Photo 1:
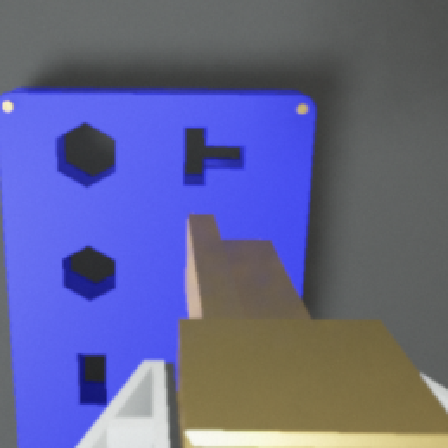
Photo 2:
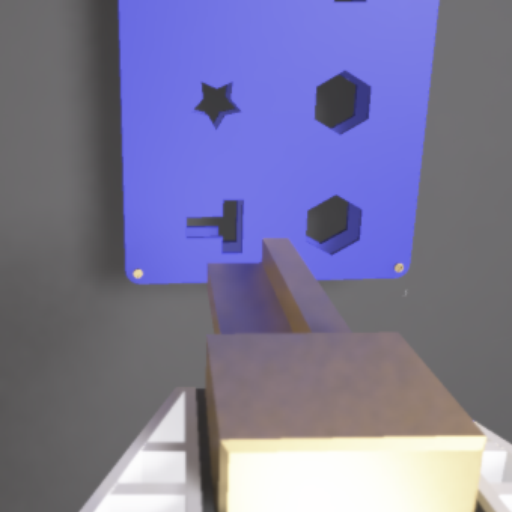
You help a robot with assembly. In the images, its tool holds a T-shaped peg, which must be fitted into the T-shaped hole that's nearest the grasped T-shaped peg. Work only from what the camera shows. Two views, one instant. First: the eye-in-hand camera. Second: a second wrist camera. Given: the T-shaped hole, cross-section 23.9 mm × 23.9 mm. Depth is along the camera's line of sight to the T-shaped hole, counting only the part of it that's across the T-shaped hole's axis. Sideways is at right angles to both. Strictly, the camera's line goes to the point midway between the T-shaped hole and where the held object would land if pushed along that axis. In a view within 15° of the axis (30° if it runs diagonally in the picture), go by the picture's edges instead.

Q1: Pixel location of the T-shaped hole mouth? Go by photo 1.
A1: [214, 157]
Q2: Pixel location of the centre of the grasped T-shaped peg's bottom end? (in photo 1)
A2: [228, 252]
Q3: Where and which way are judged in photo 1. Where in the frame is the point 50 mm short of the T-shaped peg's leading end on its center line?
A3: [262, 369]
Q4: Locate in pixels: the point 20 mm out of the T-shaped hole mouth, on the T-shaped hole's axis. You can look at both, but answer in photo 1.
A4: [218, 171]
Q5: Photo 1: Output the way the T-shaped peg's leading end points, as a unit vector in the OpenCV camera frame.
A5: [0.02, -0.23, 0.97]
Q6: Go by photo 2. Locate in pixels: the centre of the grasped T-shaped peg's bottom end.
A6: [246, 275]
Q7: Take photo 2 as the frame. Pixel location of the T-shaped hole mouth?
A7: [214, 227]
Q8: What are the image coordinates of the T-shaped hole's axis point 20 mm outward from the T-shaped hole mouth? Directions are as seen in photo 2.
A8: [220, 243]
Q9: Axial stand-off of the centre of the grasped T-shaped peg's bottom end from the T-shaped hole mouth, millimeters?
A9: 70.1 mm
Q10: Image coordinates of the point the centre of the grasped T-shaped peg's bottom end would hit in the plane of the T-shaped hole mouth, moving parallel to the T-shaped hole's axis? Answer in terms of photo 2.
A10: [216, 207]
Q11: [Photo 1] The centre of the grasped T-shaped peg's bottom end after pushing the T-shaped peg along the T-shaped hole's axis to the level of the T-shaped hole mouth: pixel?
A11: [212, 178]
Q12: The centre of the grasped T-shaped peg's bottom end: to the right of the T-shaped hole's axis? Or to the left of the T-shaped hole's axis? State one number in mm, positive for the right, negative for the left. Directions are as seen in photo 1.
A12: -2.8
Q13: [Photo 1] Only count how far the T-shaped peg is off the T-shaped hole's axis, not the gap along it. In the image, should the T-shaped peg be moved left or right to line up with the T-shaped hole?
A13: Right
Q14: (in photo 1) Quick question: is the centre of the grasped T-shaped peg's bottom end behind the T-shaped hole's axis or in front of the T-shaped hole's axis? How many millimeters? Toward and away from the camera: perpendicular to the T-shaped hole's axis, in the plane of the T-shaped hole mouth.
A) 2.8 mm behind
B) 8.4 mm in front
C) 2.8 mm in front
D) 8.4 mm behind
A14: D
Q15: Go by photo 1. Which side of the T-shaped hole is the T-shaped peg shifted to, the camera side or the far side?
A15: The far side, 8.4 mm.
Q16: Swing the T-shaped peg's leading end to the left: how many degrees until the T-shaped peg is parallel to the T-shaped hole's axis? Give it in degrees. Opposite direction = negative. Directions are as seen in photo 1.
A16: -2.0
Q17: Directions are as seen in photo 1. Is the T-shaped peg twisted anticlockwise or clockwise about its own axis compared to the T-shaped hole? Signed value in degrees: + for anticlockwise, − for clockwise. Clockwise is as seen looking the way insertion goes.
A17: 0.0
